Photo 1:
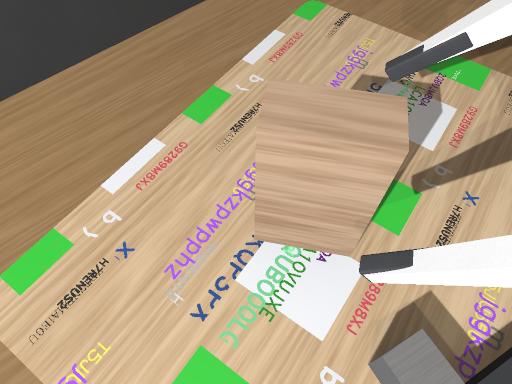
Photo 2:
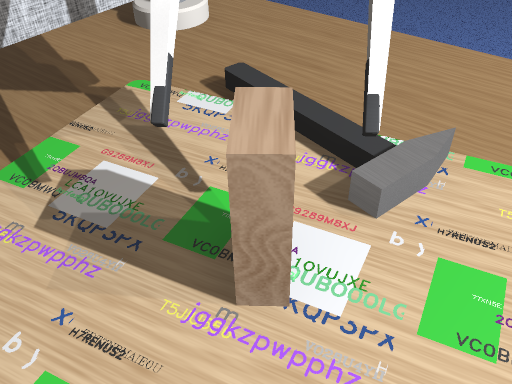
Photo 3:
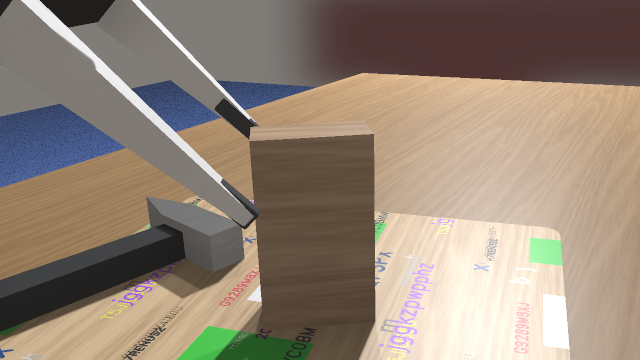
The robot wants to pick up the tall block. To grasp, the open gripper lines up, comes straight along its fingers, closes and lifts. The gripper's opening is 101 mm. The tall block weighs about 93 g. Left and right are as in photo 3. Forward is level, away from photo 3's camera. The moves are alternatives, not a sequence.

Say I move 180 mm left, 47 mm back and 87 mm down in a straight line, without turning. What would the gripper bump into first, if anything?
The hammer

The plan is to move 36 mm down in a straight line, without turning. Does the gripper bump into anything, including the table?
No.

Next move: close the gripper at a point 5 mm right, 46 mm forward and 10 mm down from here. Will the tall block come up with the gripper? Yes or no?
No

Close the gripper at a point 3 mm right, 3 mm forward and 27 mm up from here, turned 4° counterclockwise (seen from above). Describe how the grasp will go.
The fingers miss it, and close on air.

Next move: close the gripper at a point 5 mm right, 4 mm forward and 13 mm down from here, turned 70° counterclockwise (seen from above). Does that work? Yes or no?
No

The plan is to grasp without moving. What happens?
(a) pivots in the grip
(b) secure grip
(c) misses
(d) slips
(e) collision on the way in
b

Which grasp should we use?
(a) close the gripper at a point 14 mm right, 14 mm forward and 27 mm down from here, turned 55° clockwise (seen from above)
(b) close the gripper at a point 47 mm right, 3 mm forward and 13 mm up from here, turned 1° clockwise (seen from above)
(b)

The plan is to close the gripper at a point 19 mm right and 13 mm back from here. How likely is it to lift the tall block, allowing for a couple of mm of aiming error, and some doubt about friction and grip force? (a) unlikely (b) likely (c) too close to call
b

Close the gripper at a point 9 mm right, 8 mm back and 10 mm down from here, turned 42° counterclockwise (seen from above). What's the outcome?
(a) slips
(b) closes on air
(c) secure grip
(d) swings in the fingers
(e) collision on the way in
a

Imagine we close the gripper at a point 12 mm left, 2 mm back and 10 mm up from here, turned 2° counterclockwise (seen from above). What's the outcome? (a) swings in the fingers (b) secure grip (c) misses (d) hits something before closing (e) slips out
c
